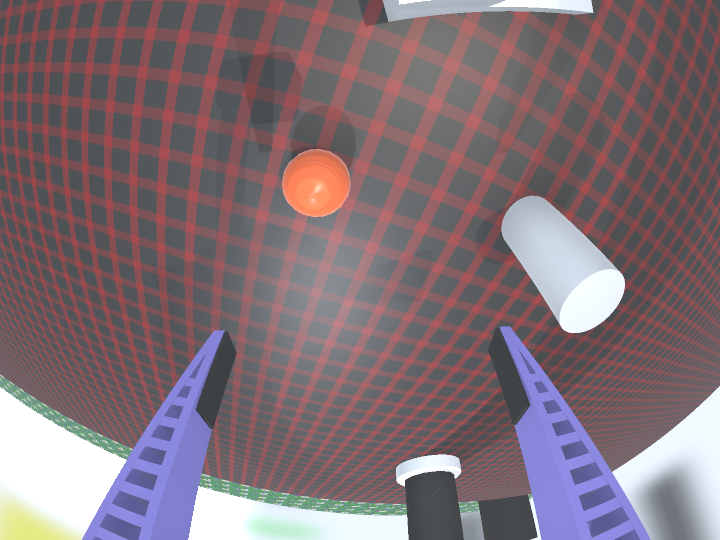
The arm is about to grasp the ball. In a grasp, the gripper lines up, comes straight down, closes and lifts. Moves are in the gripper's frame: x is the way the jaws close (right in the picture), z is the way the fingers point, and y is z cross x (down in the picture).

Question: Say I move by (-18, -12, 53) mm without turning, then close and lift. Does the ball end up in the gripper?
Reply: No
